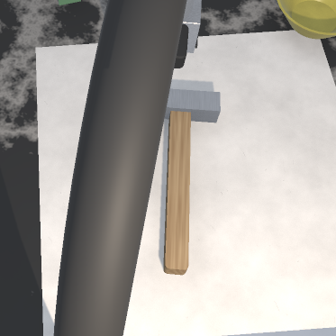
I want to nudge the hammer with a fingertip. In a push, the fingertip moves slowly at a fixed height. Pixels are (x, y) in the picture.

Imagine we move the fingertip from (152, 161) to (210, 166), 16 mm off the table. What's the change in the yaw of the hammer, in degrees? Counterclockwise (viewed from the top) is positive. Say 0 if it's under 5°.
39
